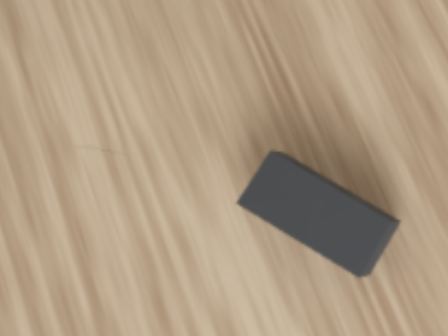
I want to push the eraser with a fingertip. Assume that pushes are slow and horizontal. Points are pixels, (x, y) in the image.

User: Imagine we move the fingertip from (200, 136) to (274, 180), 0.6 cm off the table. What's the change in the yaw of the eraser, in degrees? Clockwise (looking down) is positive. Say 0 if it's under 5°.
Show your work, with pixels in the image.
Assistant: In the image, it goes mostly right.
The center of mass is at (319, 212).
The push's line passes through the center of mass.
Pushing right, through the center of mass, slides it with almost no turn.
Answer: 0
